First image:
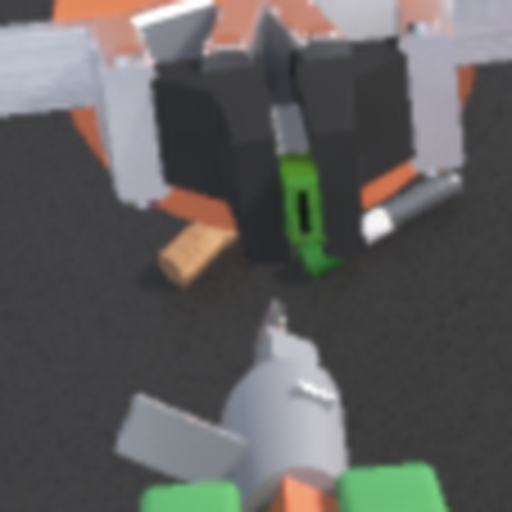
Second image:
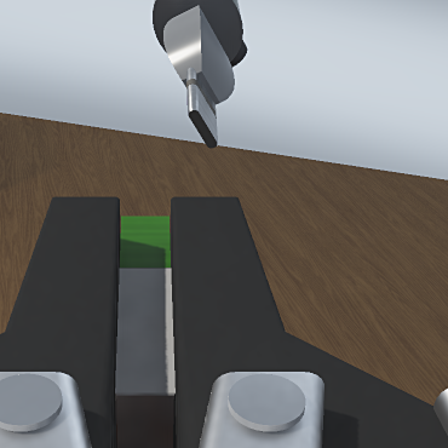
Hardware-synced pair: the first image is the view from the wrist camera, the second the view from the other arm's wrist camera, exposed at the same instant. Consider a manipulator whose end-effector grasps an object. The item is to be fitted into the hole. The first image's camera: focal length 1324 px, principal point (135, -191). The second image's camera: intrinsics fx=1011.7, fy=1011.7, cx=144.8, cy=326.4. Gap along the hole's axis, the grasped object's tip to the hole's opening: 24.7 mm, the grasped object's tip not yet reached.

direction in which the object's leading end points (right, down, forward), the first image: [0.05, -0.03, 1.00]
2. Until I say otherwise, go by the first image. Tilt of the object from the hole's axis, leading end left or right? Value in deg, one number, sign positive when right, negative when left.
+0.1
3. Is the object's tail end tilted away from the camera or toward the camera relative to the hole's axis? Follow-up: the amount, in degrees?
8.1° toward
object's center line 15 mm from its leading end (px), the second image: (199, 56)
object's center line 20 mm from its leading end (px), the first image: (278, 415)
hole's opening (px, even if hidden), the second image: (145, 254)
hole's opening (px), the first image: (303, 212)
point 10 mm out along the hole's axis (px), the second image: (145, 198)
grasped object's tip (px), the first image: (268, 325)
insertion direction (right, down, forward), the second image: [0.00, 0.62, -0.79]
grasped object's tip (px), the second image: (203, 129)
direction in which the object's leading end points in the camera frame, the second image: [-0.01, 0.72, -0.69]
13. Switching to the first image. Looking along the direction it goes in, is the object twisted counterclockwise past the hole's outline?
No.
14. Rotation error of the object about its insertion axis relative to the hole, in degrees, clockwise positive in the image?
+28.9
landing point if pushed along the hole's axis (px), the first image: (253, 217)
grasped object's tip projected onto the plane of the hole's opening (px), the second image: (215, 254)
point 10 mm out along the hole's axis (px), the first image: (312, 252)
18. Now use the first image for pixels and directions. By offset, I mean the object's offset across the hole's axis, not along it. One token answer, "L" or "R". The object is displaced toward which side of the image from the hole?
L
